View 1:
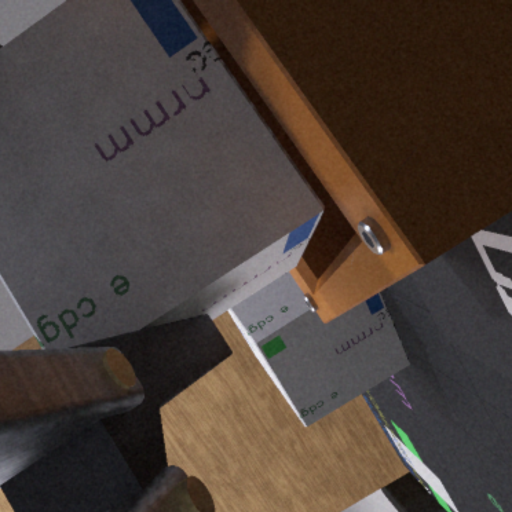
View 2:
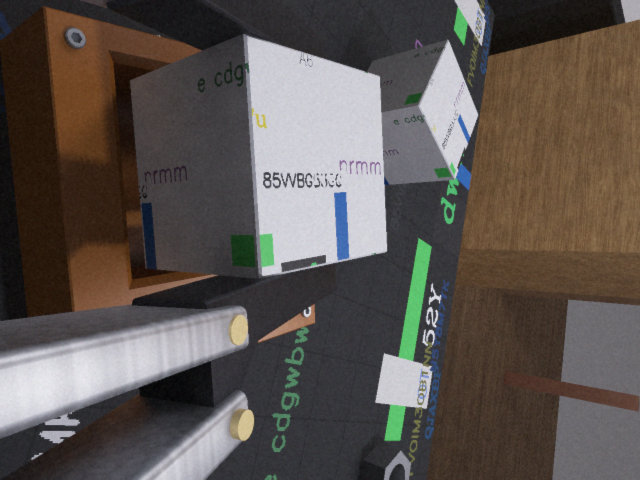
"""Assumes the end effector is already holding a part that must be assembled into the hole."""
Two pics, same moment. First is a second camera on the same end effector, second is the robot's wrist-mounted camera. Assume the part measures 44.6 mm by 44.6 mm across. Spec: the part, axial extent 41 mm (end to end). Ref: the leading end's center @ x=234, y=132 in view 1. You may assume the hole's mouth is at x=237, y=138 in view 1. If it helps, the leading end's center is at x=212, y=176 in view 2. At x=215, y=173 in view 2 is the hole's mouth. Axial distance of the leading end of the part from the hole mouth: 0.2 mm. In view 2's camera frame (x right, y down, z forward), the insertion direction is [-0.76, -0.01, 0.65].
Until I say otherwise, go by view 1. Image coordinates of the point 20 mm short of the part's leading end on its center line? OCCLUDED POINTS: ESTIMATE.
x=133, y=200
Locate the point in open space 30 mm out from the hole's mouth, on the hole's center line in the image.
x=89, y=238
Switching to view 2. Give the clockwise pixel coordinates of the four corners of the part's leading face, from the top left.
x=131, y=83, x=265, y=105, x=274, y=247, x=146, y=266
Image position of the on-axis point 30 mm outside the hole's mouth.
x=294, y=163
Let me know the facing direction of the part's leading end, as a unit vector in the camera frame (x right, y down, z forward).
[-0.76, -0.01, 0.65]
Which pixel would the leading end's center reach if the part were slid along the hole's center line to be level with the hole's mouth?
x=212, y=176
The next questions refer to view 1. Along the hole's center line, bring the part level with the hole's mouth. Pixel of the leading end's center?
x=234, y=132
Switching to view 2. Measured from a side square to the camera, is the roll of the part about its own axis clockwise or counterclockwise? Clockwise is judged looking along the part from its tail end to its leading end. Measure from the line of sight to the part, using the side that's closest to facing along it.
clockwise
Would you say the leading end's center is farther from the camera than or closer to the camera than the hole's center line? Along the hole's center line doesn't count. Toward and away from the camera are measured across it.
closer
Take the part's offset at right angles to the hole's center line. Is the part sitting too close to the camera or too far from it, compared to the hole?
Too close
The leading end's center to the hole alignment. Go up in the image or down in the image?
up
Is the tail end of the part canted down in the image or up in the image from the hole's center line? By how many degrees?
0°
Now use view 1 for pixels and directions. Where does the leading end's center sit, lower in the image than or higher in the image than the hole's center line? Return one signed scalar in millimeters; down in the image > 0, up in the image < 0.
-1.1
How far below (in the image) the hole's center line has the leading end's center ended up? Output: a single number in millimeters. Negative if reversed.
-1.1
